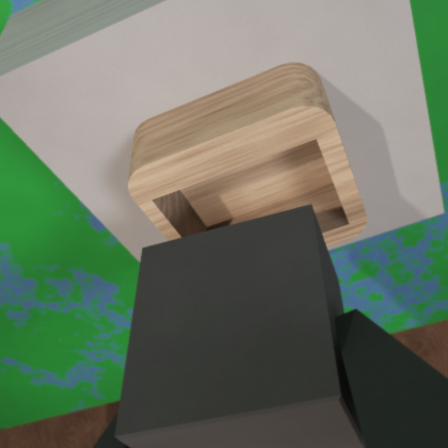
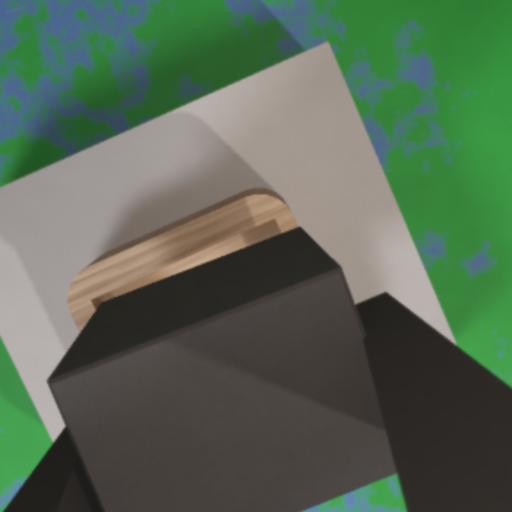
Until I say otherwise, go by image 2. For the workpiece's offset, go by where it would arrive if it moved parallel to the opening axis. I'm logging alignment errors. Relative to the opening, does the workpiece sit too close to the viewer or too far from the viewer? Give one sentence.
It sits too close to the viewer.
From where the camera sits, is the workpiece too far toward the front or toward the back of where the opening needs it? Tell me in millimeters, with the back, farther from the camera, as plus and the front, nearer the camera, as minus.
-4.3 mm
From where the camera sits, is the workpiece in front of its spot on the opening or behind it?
in front
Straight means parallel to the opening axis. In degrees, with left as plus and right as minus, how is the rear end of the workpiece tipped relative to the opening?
-3°
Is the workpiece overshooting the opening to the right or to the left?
right
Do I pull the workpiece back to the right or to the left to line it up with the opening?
left
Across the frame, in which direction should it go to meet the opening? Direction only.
left
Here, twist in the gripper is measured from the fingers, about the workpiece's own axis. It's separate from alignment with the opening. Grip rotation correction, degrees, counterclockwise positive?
+4°
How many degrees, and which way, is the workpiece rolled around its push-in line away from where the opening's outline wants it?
3° clockwise.
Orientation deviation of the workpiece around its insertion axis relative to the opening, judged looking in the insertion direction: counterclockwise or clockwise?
clockwise
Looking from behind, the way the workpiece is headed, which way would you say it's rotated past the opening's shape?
Clockwise.
